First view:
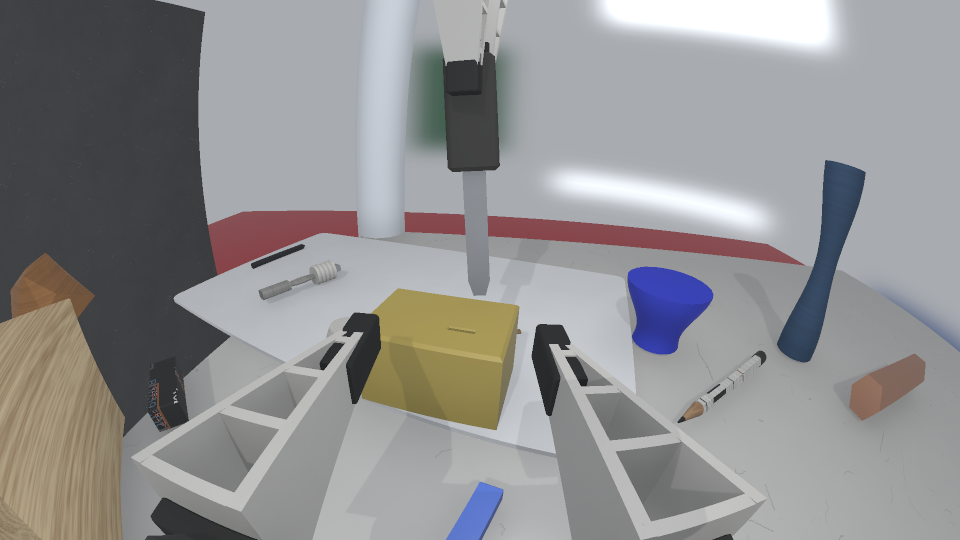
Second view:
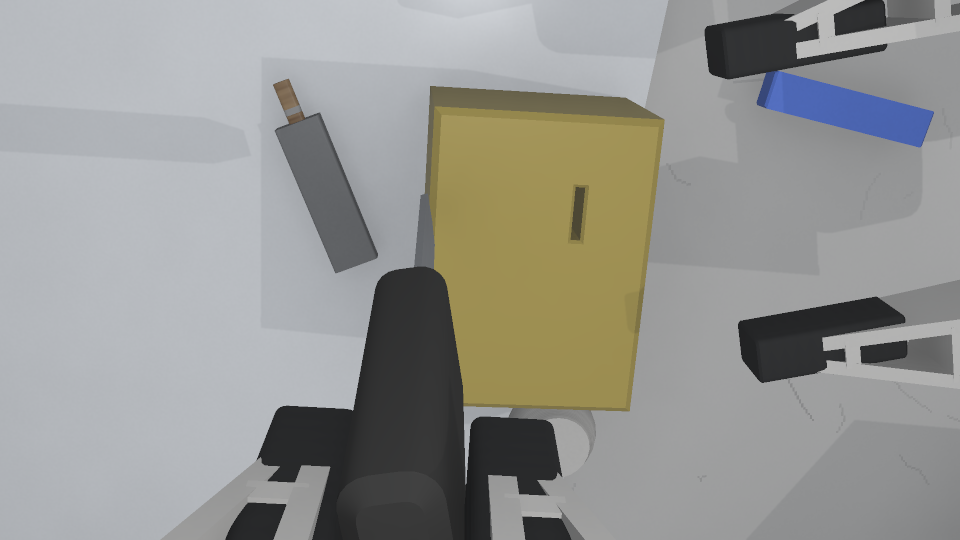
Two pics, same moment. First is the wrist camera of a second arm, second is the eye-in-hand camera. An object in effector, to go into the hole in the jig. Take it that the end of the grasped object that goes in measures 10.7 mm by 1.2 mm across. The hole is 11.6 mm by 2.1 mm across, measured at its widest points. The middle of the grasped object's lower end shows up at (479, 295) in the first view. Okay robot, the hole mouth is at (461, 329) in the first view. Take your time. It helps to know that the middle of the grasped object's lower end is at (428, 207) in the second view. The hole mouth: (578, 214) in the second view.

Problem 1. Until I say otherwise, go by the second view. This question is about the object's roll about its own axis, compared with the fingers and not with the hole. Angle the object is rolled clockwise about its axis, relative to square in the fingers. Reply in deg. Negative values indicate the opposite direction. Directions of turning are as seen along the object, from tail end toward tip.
-11.6
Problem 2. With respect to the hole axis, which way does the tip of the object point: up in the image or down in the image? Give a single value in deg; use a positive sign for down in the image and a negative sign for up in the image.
-4.9
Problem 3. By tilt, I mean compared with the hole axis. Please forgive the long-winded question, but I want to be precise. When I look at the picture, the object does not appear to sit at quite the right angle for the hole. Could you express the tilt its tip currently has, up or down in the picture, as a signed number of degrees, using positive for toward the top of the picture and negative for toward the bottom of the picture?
+4.9°
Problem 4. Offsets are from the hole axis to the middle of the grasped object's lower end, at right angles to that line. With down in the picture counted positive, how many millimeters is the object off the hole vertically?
-2.5 mm
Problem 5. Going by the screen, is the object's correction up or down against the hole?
The correction is down on the screen.
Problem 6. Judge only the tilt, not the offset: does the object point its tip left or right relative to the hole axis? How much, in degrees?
right, 2.4°
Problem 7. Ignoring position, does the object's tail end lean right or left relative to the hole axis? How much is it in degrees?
left, 2.4°
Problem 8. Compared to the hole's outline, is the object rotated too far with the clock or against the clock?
against
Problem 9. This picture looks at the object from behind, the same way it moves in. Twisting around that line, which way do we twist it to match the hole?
Clockwise.
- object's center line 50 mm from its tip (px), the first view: (475, 195)
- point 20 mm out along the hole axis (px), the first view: (462, 287)
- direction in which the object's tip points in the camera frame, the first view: [0.04, 0.95, 0.31]
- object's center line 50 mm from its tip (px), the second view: (422, 305)
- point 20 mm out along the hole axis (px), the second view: (595, 239)
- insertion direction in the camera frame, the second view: [-0.07, -0.29, 0.95]
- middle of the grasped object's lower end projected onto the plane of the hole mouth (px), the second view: (428, 205)
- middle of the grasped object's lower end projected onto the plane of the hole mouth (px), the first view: (479, 298)
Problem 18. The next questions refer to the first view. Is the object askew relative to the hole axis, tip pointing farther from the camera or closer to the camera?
closer
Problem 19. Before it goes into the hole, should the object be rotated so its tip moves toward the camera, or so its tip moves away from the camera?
It should be rotated so its tip moves away from the camera.
